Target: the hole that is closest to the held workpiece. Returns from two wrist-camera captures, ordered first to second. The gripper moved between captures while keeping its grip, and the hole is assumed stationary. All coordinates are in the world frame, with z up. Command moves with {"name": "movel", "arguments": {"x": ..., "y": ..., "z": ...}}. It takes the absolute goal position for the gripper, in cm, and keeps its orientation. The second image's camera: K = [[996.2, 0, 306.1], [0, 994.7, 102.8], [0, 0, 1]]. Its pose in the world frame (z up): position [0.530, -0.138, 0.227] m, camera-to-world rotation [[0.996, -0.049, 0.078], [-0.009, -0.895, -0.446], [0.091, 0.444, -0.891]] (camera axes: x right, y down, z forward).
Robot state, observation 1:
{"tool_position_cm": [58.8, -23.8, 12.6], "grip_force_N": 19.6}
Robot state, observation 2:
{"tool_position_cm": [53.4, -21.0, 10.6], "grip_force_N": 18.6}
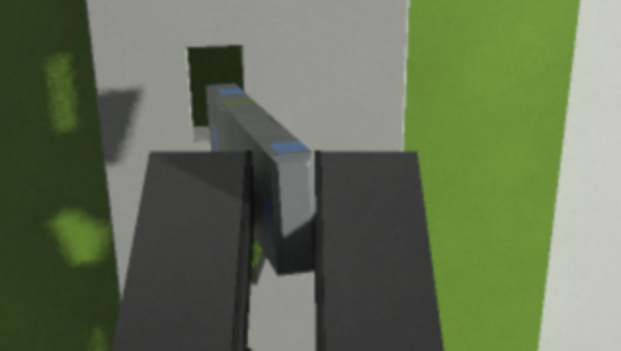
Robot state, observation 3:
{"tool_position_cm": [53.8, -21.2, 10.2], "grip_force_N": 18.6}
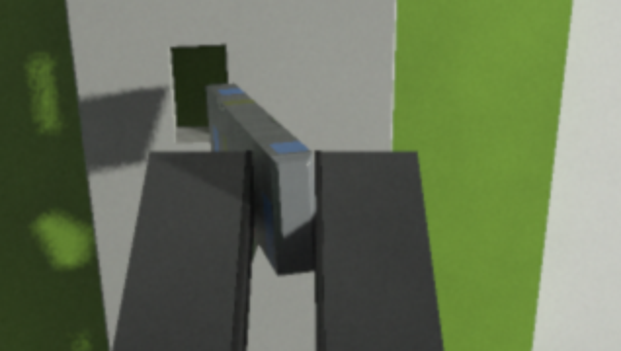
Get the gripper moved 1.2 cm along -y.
{"name": "movel", "arguments": {"x": 53.8, "y": -22.4, "z": 10.2}}

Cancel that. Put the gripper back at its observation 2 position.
{"name": "movel", "arguments": {"x": 53.4, "y": -21.0, "z": 10.6}}

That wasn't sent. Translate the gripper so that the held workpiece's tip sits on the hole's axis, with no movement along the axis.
{"name": "movel", "arguments": {"x": 53.4, "y": -21.1, "z": 10.2}}
